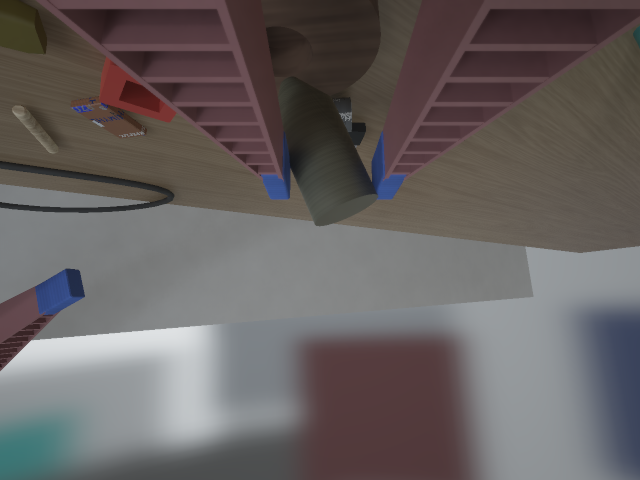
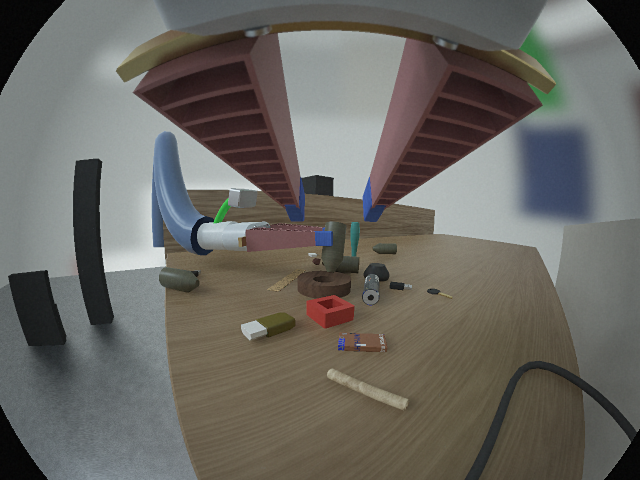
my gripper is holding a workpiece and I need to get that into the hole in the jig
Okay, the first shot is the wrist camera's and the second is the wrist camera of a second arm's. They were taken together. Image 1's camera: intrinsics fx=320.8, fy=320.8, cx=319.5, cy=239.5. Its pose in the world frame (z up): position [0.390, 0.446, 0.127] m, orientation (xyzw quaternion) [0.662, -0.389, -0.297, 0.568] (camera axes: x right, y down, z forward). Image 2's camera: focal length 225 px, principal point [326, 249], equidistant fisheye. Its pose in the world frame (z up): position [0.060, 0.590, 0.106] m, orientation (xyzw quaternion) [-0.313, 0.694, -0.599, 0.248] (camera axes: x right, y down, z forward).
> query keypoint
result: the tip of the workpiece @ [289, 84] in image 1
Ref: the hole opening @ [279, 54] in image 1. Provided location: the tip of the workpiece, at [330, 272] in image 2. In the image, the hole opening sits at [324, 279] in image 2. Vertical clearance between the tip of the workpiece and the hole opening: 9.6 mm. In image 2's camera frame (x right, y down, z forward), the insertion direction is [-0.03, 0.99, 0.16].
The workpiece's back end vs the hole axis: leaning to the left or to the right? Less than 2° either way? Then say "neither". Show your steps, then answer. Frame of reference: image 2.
Tip at [330, 272]
50 mm back along its center line: [334, 236]
If it were straight, that would be at [331, 235]
The difference has a component of 3.1 px to the right
At about 0.74 px/mm, that's 3.1 / 0.74 = 4.2 mm
Its back end leans asin(4.2 / 50) = 5° that way, so its tip points to the left
Answer: Right

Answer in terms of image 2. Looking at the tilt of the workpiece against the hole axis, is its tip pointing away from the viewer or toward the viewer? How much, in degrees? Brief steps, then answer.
If it were straight, the workpiece would be seen about 75° from end-on
It's seen about 95° from end-on
Its back end leans 95 - 75 = 20° away from the viewer, so its tip points toward the viewer
Answer: Toward, 20°

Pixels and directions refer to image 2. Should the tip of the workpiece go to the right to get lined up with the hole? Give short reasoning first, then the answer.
Tip at [330, 272], hole at [324, 279]
Gap along the axis ≈ 9.6 mm
Pushed straight in, it lands at [330, 279]
Its miss has a component of 6.0 px to the right
Scale that way ≈ 0.74 px/mm
Offset = 6.0 / 0.74 = 8.1 mm
Answer: No

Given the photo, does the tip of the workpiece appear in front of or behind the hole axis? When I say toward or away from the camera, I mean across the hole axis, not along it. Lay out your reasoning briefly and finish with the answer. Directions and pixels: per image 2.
Image 2: tip at [330, 272], hole at [324, 279]
Image 1: tip at [289, 84], hole at [279, 54]
Let g be the gap along the axis, d the offset away from image 2's camera, and s the offset to the right in image 2
s ≈ 8.1 mm
In image 2 it looks 9.5 mm out along the axis: 0.96 g + 0.29 d = 9.5
In image 1 it looks 4.2 mm across the axis (right is positive): 0.94 d + 0.35 s = 4.2
Solving: g = 9.5 mm, d = 1.5 mm
Answer: Behind
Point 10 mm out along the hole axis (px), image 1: [279, 74]
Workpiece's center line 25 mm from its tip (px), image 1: [309, 129]
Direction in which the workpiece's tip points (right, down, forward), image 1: [-0.39, -0.91, 0.17]
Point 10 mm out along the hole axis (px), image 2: [324, 272]
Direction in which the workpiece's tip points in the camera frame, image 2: [-0.12, 0.98, -0.18]
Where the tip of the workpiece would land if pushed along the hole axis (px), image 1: [288, 65]
